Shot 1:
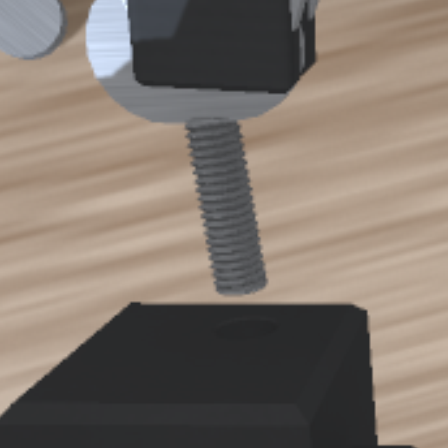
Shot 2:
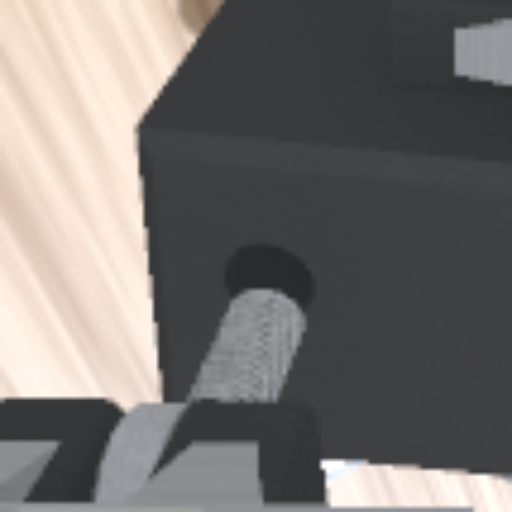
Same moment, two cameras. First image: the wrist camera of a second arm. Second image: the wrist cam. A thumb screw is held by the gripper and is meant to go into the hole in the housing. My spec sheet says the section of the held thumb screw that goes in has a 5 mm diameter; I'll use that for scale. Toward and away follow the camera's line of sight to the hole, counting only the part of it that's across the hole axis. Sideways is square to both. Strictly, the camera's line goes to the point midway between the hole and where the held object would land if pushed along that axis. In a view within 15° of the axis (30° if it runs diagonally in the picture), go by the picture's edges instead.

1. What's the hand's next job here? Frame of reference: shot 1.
Tilt the thumb screw's tail end 3° to the right, pivoting on its tip. Shift the thumb screw 1 mm further from the camera. Then guide it straight in.
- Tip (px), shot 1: [241, 287]
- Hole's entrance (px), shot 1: [246, 327]
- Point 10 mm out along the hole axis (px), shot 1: [233, 227]
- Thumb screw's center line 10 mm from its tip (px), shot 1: [223, 183]
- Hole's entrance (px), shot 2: [267, 284]
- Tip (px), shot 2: [267, 317]
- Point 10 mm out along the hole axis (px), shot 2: [225, 371]
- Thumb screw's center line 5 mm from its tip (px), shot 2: [247, 365]
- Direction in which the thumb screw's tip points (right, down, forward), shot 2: [0.05, -0.57, 0.82]
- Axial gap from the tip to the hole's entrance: 5 mm
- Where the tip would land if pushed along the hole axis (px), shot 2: [285, 280]
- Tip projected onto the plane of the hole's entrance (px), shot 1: [247, 332]
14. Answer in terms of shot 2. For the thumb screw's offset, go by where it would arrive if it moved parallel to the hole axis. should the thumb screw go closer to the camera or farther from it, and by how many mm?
farther from the camera, 1 mm
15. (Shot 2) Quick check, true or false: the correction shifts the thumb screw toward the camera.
False
